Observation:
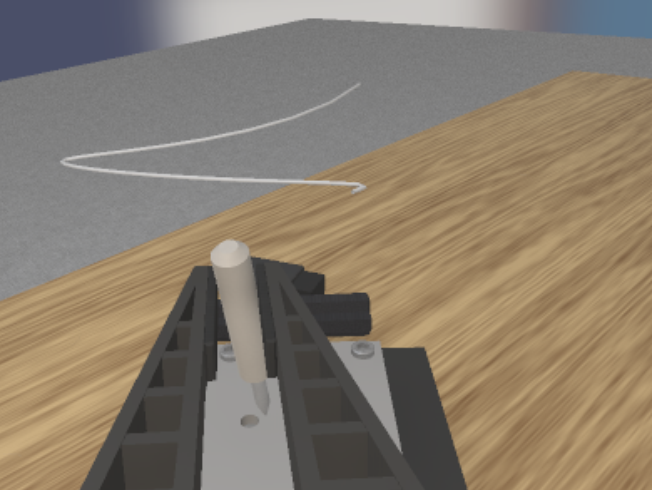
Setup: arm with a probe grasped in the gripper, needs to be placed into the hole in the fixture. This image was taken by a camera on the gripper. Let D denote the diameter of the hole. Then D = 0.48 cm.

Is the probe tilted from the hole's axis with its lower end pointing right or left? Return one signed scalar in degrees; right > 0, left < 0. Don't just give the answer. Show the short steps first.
Lower end at [265, 414]
50 mm back along its center line: [234, 273]
If it were straight, that would be at [250, 239]
The difference has a component of 19.4 px left
At about 4.53 px/mm, that's 19.4 / 4.53 = 4.3 mm
Its tail end leans asin(4.3 / 50) = 5° that way, so its lower end points right
Answer: 5
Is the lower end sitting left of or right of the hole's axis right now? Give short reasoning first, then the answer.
Lower end at [265, 414], hole at [249, 421]
Gap along the axis ≈ 2.2 mm
Pushed straight in, it lands at [266, 421]
Its miss has a component of 16.6 px right
Scale that way ≈ 3.88 px/mm
Offset = 16.6 / 3.88 = 4.3 mm
Answer: Right
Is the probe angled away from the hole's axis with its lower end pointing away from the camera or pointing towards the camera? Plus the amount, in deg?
Away, 14°
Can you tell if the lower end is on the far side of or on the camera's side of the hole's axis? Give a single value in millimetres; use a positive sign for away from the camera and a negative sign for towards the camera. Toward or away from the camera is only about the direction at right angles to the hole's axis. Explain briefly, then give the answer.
Lower end at [265, 414], hole at [249, 421]
Gap along the axis ≈ 2.2 mm
Pushed straight in, it lands at [266, 421]
Its miss has a component of 2.2 px towards the camera
Scale that way ≈ 2.74 px/mm
Offset = 2.2 / 2.74 = 0.8 mm
Answer: -0.8
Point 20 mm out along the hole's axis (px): [243, 356]
